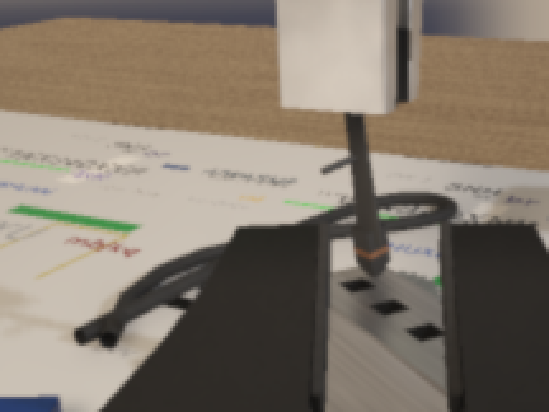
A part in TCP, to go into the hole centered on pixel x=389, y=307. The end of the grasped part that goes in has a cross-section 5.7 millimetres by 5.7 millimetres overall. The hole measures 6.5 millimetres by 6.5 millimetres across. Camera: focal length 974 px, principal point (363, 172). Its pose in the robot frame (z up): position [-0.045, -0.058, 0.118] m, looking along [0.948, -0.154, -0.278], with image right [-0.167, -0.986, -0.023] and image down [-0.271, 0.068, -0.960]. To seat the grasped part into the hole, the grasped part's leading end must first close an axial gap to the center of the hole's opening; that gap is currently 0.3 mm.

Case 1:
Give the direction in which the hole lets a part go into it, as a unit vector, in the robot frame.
[0.00, 0.00, -1.00]

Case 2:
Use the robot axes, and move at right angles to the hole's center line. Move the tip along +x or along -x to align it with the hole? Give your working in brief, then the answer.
Move right ≈ 3.1 mm, along [-0.18, -0.98, 0.00]
Move farther from the camera ≈ -17.9 mm, along [0.98, -0.18, 0.00]
x: 3.1 × -0.18 + -17.9 × 0.98 = -18.1 mm
Answer: -x

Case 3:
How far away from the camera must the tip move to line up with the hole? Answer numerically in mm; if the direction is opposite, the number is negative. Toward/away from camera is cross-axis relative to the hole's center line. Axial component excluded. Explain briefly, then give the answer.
Tip at (375, 274), hole at (389, 307)
Gap along the axis ≈ 0.3 mm
Pushed straight in, it lands at (375, 275)
Its miss has a component of 32.0 px farther from the camera
Scale that way ≈ 1.79 px/mm
Offset = 32.0 / 1.79 = 17.9 mm
Answer: -17.9

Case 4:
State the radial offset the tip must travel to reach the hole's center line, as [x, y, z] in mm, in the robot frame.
[-18.1, 0.2, 0.0]

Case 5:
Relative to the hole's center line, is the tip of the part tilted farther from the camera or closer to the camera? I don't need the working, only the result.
Farther

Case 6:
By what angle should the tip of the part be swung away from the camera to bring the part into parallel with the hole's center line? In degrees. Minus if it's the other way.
-6

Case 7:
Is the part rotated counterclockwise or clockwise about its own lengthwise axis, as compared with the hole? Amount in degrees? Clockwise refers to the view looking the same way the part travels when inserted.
Can't tell exactly from this view: somewhere between 15 degrees clockwise and 32 degrees counterclockwise. A closer look or another angle would help.

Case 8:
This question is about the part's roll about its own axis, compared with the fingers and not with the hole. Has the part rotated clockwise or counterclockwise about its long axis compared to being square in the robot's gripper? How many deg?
Can't tell exactly from this view: probably between 67 degrees clockwise and 19 degrees clockwise. I'd look again from closer, or from another side.

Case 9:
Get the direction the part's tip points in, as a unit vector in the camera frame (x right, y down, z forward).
[0.12, 0.92, 0.38]

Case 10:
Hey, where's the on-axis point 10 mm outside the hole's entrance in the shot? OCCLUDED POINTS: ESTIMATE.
(388, 263)

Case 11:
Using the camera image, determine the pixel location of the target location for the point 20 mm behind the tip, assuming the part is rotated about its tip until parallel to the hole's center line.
(373, 190)
